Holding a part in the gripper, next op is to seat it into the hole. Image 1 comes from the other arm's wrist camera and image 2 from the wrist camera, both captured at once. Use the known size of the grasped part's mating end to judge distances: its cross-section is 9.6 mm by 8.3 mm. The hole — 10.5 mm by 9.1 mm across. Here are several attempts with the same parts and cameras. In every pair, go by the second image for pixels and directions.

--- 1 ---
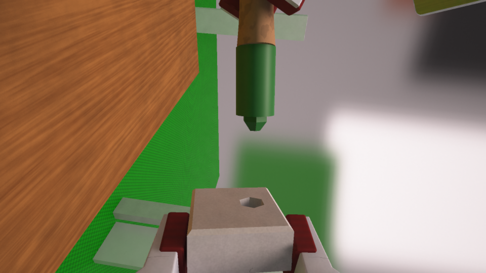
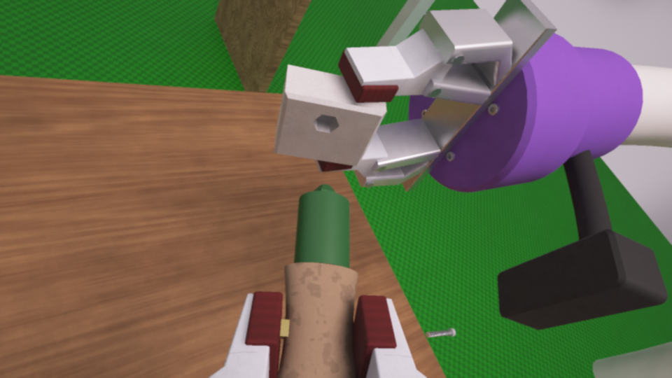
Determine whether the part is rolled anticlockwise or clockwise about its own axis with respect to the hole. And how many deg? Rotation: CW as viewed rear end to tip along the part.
clockwise, 4.1°

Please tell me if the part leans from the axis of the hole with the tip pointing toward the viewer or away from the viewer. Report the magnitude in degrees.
toward, 1.5°

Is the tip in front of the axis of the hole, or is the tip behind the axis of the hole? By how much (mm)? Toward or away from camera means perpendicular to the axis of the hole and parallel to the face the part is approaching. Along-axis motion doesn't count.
0 mm

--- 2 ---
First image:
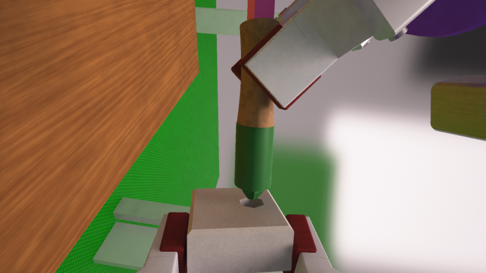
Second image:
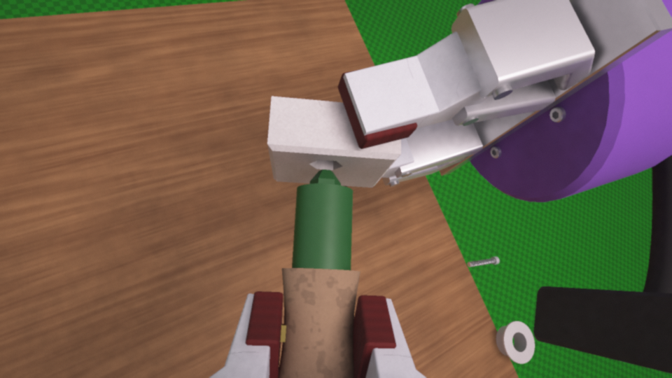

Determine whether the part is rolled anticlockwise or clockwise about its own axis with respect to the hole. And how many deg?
0.0°

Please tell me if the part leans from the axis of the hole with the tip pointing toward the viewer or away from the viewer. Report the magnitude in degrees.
0.0°

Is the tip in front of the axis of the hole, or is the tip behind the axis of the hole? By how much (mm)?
0 mm

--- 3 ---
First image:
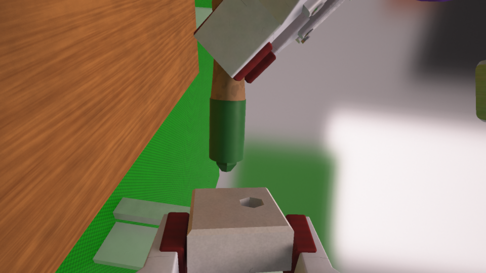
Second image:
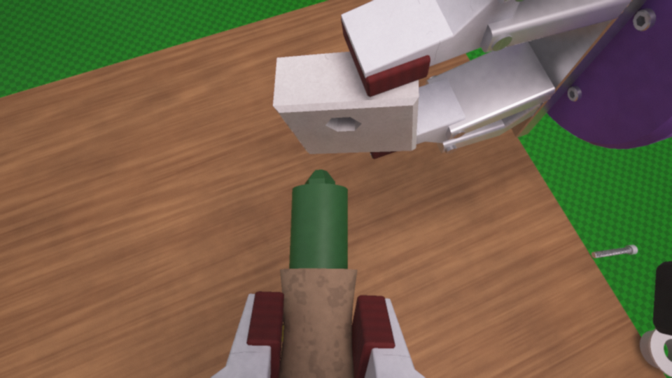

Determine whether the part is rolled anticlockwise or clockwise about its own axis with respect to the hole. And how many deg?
clockwise, 0.5°

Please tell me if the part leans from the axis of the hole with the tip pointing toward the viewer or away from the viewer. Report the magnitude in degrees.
away, 0.5°

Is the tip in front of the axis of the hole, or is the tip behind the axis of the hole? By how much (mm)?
behind, 11 mm
